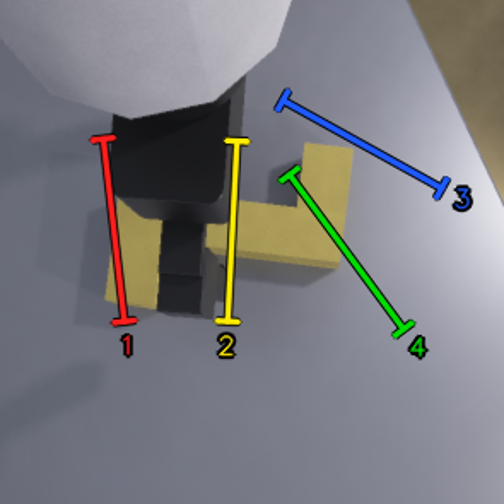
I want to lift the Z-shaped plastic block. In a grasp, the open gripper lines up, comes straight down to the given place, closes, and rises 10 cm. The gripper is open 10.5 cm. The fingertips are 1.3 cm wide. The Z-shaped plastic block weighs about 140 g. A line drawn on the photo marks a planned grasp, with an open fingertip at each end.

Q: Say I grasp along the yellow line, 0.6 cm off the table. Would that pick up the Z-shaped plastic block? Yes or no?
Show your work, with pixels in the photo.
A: Open fingertips: (227, 321) and (237, 141)
Way in: clear.
The fingers overlap it by 2.3 cm from their tips.
Width at the pads: 2.7 cm
Once gripped, the pads press on it head-on.
Weight: about 140 g
Center of mass: (232, 228), 0.1 cm horizontally from the middle of where it's gripped
The pads can hold that.
Answer: Yes
